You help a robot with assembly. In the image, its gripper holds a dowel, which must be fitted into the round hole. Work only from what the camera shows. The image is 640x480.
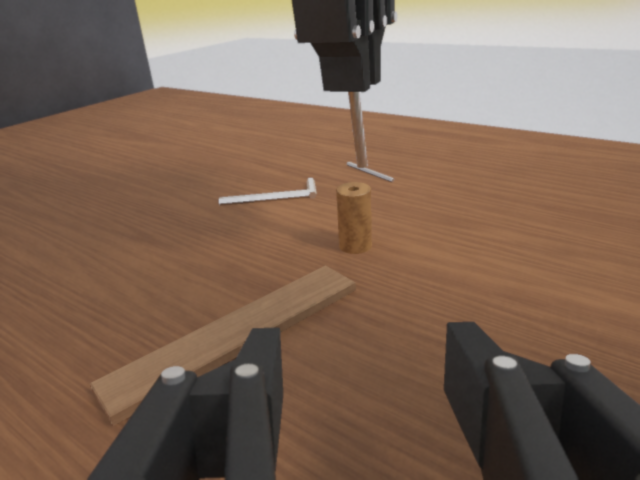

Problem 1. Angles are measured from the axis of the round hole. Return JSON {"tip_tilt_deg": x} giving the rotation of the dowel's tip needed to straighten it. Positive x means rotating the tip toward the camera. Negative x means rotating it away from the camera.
{"tip_tilt_deg": 5}
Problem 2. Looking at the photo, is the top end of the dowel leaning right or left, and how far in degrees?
Left, 5°
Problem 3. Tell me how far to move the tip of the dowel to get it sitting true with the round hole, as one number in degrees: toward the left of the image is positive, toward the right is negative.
5°
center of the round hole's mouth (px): (353, 188)
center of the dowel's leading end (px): (362, 165)
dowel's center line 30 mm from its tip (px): (355, 108)
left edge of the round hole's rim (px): (347, 188)
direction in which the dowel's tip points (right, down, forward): [0.15, 0.82, 0.55]
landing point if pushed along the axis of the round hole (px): (363, 186)
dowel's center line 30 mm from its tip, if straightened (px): (361, 106)
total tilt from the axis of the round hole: 7 deg
